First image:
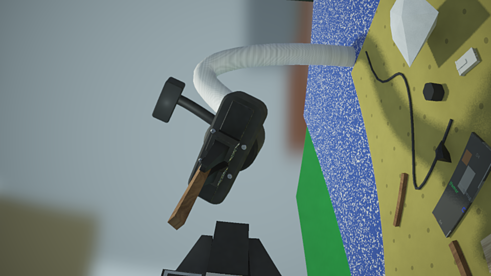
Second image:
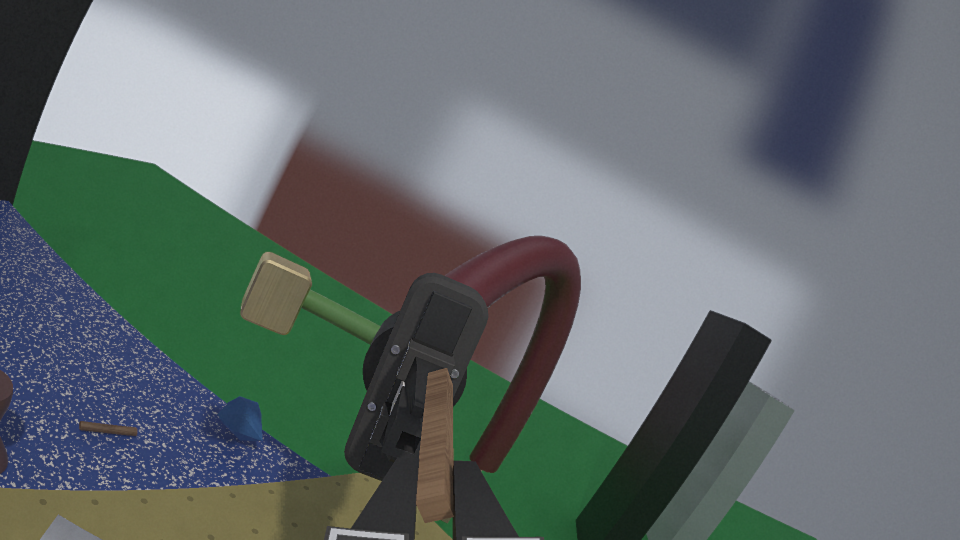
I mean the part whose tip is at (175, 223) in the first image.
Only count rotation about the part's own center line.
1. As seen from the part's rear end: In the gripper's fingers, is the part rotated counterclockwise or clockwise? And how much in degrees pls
counterclockwise, 21°

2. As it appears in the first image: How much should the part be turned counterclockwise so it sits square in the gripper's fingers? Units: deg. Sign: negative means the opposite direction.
+21

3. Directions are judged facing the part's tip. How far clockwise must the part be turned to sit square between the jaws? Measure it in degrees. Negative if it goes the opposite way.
-21

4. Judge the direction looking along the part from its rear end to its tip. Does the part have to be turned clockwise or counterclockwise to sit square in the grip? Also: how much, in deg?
clockwise, 21°
